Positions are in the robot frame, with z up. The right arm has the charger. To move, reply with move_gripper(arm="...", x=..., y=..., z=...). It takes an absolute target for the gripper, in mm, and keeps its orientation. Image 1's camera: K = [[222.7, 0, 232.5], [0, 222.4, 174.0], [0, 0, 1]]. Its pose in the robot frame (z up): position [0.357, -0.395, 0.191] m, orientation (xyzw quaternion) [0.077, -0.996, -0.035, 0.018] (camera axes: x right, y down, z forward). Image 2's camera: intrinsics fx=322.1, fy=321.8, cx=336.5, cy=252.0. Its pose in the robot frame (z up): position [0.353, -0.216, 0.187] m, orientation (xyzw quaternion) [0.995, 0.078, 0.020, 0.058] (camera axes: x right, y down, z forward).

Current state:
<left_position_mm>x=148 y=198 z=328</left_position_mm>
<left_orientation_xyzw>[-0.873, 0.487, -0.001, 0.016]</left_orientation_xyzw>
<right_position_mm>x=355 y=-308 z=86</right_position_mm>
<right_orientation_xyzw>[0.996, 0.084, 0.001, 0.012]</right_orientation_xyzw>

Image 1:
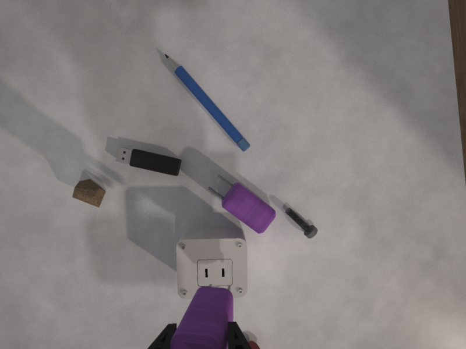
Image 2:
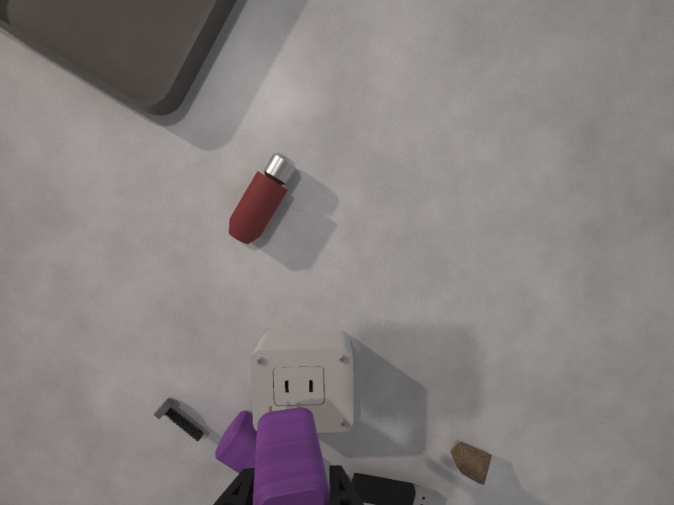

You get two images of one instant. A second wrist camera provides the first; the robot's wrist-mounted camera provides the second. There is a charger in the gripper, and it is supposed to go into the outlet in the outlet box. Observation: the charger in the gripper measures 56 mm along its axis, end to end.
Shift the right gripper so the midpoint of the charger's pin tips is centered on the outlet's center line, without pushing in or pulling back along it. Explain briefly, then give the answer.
Now at x=355 y=-308 z=86
Move by x=5 y=1 z=0
x: 355 + 5 = 360
y: -308 + 1 = -307
z: 86 + 0 = 86
Final answer: move_gripper(arm="right", x=360, y=-307, z=86)
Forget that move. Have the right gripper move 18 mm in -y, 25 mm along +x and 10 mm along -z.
move_gripper(arm="right", x=380, y=-326, z=76)
